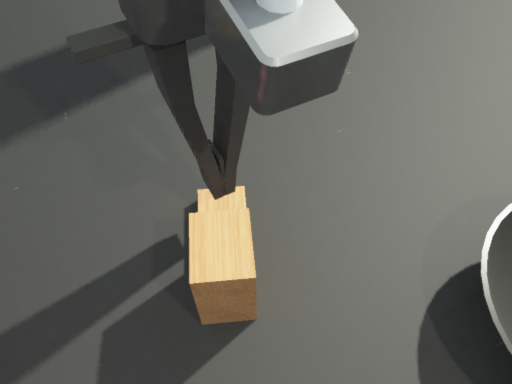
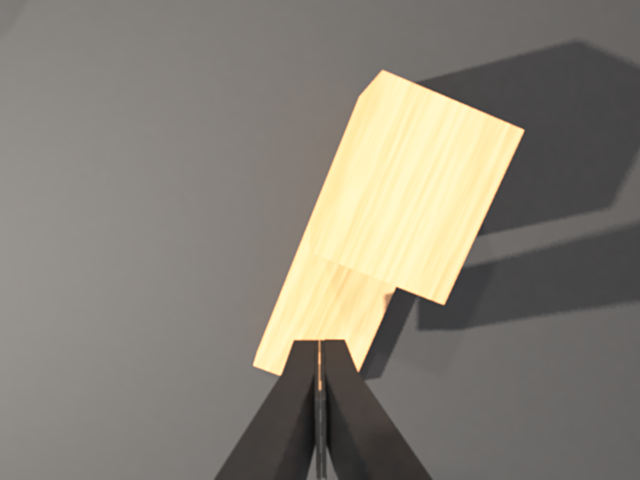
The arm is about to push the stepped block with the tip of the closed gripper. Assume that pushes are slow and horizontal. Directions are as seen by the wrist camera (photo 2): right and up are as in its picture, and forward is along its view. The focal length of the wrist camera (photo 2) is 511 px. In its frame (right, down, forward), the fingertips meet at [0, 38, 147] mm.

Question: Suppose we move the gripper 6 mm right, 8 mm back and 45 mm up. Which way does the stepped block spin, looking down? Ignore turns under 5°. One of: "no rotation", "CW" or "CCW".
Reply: CW

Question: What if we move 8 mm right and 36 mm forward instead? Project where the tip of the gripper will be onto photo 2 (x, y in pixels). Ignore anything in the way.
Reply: [341, 345]

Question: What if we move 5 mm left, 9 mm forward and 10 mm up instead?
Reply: [302, 331]

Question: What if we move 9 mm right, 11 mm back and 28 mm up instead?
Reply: [353, 275]

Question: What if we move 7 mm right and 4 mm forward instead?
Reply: [344, 367]

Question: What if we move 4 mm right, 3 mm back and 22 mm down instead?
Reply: [333, 452]
